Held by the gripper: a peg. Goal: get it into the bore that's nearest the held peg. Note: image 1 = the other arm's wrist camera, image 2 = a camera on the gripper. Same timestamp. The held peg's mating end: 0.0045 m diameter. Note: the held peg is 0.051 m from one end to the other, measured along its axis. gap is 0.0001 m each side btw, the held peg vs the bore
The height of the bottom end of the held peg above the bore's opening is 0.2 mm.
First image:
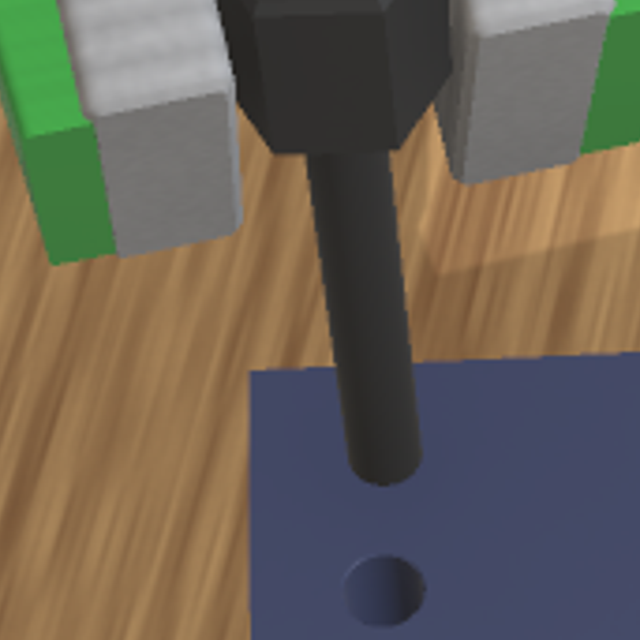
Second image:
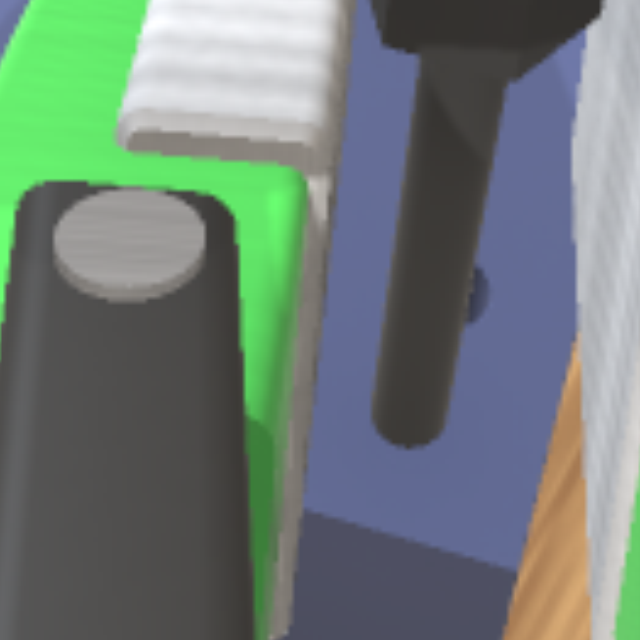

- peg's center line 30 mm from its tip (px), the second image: [459, 97]
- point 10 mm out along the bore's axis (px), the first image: [371, 505]
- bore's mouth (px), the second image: [452, 290]
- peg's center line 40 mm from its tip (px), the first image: [335, 58]

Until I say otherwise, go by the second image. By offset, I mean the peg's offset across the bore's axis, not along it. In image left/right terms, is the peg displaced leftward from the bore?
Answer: Yes

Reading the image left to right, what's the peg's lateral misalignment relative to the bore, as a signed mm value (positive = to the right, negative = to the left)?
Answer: -1 mm
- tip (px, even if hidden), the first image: [385, 459]

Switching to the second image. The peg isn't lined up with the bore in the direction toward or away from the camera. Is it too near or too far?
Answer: Too near
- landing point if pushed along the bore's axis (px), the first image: [385, 460]
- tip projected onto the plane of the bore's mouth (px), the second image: [407, 419]
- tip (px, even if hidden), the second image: [408, 417]
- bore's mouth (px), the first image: [383, 590]
